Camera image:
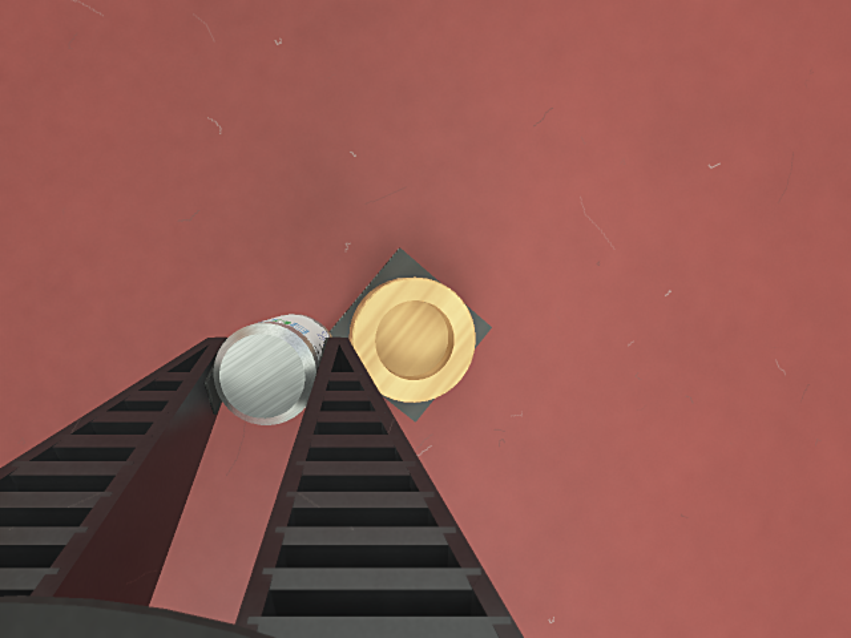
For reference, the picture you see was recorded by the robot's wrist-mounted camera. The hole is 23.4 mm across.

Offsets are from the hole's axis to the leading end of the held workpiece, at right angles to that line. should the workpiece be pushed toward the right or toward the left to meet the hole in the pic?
toward the right
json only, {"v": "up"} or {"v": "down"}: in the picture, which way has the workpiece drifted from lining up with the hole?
{"v": "down"}
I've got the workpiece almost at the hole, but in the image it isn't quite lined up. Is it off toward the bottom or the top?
bottom
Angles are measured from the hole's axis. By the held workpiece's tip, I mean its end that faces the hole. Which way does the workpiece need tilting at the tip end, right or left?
Left
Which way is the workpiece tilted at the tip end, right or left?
Right
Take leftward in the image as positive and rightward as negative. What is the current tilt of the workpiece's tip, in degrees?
-11.3°
